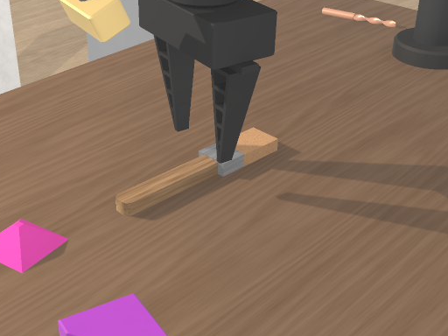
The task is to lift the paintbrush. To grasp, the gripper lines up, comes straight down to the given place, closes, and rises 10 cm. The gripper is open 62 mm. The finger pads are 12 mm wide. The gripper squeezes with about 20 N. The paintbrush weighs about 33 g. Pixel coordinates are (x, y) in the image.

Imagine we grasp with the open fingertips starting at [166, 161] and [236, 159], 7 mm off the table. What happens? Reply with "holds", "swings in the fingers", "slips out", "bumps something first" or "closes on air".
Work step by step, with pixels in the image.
Way in: a finger hits the paintbrush at [236, 150].
Answer: bumps something first
